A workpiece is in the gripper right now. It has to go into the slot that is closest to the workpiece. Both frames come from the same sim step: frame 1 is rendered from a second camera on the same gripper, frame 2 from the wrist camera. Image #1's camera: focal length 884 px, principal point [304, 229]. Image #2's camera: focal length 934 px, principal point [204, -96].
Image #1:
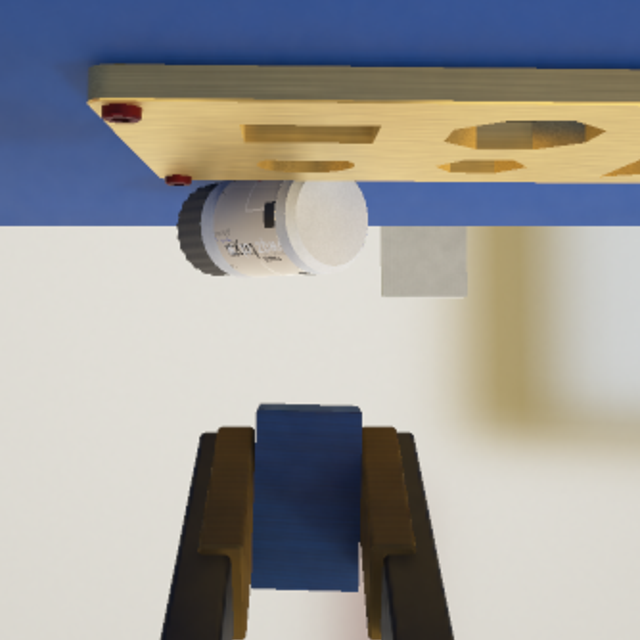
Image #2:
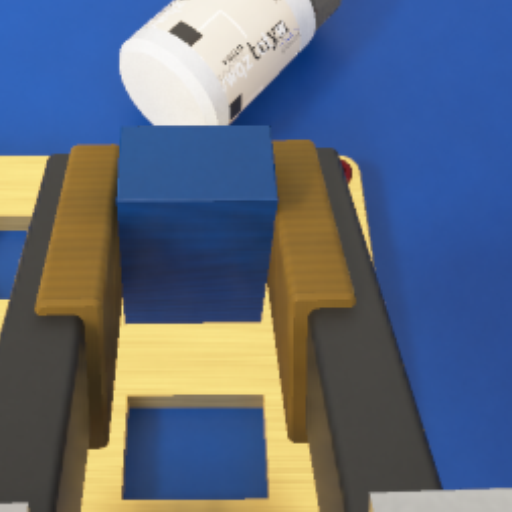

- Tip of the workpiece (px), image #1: [309, 407]
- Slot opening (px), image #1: [309, 134]
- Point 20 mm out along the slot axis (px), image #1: [308, 239]
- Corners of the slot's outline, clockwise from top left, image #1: [239, 124], [381, 125], [372, 143], [244, 142]
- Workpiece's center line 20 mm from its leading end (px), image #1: [306, 516]
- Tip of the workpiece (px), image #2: [192, 287]
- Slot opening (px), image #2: [195, 445]
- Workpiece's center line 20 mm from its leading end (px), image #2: [195, 212]
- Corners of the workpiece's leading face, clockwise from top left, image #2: [127, 253], [256, 251], [261, 323], [124, 325]
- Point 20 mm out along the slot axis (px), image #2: [195, 399]
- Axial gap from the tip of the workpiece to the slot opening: 52 mm
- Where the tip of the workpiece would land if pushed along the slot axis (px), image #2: [193, 425]
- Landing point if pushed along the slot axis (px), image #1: [310, 137]
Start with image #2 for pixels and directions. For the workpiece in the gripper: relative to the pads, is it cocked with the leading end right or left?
Left
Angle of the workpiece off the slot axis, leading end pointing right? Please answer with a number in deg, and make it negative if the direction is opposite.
-1.3
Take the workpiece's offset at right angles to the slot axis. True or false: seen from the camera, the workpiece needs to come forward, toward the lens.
True
